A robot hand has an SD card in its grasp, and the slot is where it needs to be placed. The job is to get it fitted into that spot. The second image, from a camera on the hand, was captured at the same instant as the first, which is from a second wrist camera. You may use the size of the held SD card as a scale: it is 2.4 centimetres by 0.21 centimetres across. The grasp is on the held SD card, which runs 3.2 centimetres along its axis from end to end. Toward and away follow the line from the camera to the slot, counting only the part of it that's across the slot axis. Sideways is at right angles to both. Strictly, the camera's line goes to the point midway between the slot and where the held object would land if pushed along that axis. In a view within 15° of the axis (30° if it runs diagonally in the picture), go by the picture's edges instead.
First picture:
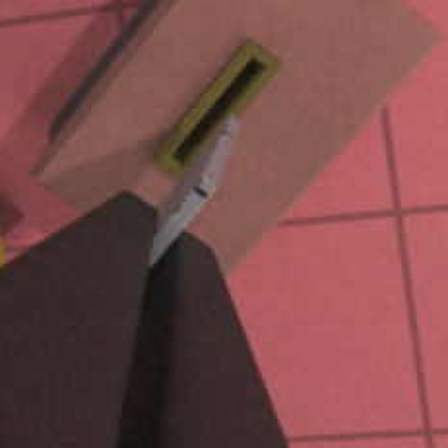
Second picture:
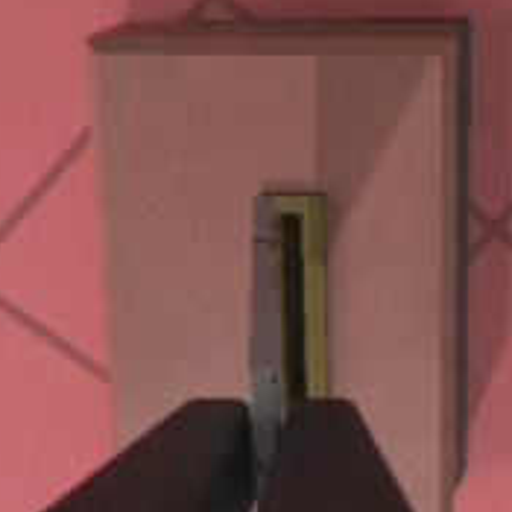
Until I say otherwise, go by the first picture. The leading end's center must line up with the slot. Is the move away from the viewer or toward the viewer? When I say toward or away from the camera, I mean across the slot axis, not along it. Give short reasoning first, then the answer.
The first picture: leading end at (191, 173), slot at (214, 113)
The second picture: leading end at (268, 298), slot at (293, 312)
Let g be the gap along the axis, d the offset away from the first picture's camera, and s the offset to the right in the first picture
s ≈ -2.6 mm
In the first picture it looks 10.1 mm out along the axis: 0.4 g + 0.92 d + 0.03 s = 10.1
In the second picture it looks -0.5 mm out along the axis: 0.44 g - 0.58 d + 0.69 s = -0.5
Solving: g = 11.1 mm, d = 6.2 mm
So: toward

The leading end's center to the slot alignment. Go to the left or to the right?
right

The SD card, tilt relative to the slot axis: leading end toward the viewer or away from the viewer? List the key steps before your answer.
If it were straight, the SD card would be seen about 29° from end-on
It's seen about 20° from end-on
Its rear end leans 29 - 20 = 9° toward the viewer, so its leading end points away from the viewer
So: away
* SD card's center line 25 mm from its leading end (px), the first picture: (157, 236)
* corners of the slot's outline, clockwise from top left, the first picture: (251, 58), (262, 67), (179, 166), (168, 158)
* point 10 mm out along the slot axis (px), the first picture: (212, 138)
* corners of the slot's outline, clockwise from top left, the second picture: (280, 215), (301, 216), (306, 404), (286, 404)
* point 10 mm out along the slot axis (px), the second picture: (279, 350)
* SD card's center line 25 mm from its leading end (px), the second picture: (269, 448)
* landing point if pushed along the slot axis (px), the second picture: (285, 259)
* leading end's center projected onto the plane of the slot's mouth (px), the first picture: (196, 143)

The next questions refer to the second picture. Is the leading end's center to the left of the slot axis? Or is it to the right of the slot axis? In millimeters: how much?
left, 3.3 mm

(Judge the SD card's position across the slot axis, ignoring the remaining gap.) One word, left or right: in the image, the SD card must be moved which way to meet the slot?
right
